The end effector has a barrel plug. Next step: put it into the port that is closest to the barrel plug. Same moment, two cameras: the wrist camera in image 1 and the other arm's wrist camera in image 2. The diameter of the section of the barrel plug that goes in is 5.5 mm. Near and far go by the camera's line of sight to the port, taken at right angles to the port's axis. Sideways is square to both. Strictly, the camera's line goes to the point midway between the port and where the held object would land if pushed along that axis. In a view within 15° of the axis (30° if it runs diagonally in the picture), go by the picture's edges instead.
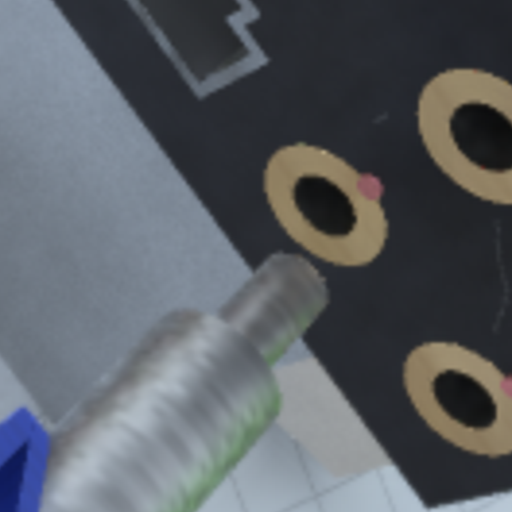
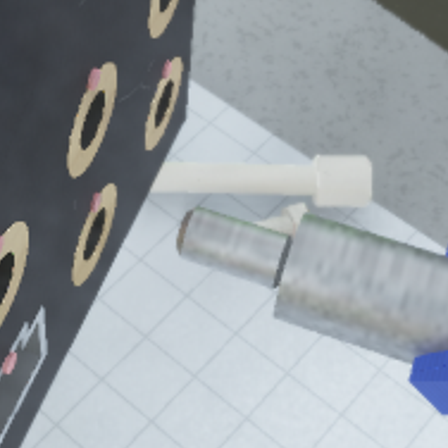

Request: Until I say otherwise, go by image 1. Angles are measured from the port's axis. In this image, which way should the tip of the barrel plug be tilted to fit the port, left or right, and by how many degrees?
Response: Right, 2 degrees

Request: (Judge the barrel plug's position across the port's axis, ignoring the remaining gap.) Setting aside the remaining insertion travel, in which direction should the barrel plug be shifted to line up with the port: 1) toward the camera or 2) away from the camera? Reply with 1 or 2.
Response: 2

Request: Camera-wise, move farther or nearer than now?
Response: Farther

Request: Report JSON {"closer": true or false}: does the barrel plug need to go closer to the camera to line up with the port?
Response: {"closer": false}

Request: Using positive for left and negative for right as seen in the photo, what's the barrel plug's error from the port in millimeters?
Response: -2.6 mm

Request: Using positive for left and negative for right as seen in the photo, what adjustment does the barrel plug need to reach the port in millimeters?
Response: +2.6 mm
